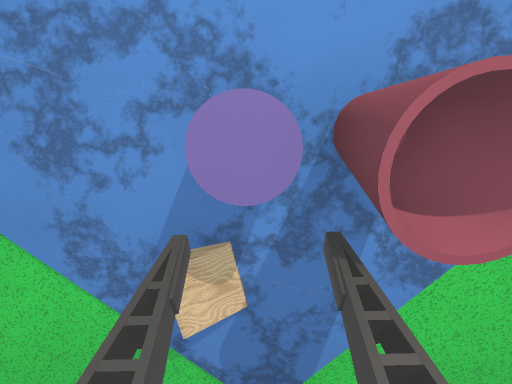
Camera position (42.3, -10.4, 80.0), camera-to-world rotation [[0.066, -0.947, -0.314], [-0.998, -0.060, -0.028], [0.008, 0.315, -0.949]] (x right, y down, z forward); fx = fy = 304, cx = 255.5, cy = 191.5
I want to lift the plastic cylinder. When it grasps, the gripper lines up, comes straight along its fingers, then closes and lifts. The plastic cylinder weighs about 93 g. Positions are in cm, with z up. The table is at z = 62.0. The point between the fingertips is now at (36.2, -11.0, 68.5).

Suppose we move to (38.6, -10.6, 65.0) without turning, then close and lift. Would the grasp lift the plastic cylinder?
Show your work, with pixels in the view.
Open fingertips: (194, 167) and (307, 165)
Their height above the table: 3.0 cm
Way in: clear.
The fingers overlap it by 2.5 cm from their tips.
Width at the pads: 4.7 cm
Once gripped, the pads press on it about 20° from head-on.
Weight: about 93 g
Center of mass: (245, 141)
The pads can hold that.
Answer: Yes
